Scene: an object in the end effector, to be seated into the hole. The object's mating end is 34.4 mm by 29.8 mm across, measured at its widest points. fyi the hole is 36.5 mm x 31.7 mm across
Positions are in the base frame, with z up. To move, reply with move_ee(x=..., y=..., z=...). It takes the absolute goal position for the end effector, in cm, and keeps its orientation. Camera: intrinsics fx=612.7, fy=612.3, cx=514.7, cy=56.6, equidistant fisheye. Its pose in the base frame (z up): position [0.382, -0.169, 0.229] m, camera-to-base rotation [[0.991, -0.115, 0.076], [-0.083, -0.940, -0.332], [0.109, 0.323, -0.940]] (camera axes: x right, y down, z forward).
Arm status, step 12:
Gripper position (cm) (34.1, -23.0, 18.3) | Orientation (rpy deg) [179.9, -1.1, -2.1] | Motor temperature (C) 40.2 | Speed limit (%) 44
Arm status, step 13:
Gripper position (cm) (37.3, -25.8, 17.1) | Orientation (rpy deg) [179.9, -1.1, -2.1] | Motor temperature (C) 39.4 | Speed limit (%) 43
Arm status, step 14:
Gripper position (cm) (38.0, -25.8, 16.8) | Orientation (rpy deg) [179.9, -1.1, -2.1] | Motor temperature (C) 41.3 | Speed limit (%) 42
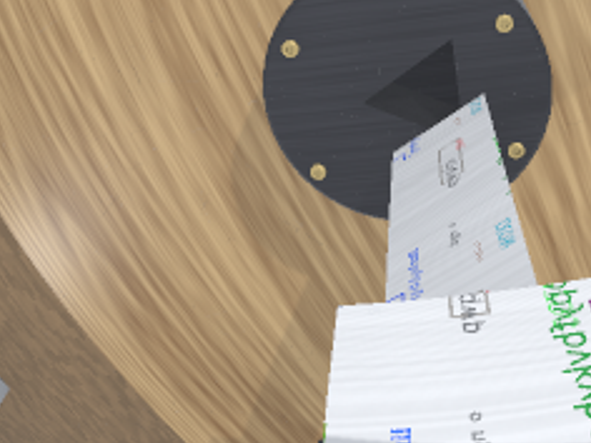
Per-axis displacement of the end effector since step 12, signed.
(3.9, -2.8, -1.5)
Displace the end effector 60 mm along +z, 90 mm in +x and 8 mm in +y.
move_ee(x=47.0, y=-25.0, z=22.8)
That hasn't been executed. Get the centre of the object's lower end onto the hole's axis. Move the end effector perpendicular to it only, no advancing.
move_ee(x=37.2, y=-24.5, z=16.8)
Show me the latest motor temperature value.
41.3 C
